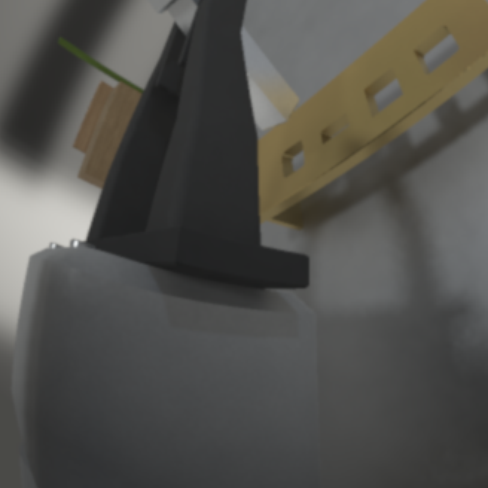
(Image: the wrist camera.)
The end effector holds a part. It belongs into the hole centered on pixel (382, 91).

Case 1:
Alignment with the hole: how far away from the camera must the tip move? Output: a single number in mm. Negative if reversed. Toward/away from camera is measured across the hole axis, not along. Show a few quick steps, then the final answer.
Tip at (282, 116), hole at (382, 91)
Gap along the axis ≈ 19.5 mm
Pushed straight in, it lands at (322, 136)
Its miss has a component of 30.2 px further from the camera
Scale that way ≈ 1.73 px/mm
Offset = 30.2 / 1.73 = 17.5 mm
Final answer: -17.5
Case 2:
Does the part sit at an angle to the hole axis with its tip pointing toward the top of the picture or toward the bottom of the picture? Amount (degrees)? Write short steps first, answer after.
Tip at (282, 116)
30 mm back along its center line: (228, 49)
If it were straight, that would be at (210, 76)
The difference has a component of 31.2 px toward the top of the picture
At about 3.01 px/mm, that's 31.2 / 3.01 = 10.4 mm
Its back end leans asin(10.4 / 30) = 20° that way, so its tip points toward the bottom of the picture
Final answer: down, 20°
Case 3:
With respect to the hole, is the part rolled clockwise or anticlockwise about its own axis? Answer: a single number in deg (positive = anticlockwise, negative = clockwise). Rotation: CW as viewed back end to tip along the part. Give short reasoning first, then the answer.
Across its tip, its midline runs from (272, 120) to (292, 112)
Matched to the hole, that would run from (271, 122) to (293, 109)
So it's rolled about 14° clockwise
Final answer: -14
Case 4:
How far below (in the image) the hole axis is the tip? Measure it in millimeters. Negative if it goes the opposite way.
25.1
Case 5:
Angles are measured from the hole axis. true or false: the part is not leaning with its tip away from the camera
true
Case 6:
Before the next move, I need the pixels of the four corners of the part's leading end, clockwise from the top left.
(277, 111), (298, 102), (287, 121), (266, 129)
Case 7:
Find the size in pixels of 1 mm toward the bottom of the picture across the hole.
2.8
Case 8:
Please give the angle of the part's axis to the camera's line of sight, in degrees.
71°
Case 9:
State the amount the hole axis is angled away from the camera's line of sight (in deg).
49°
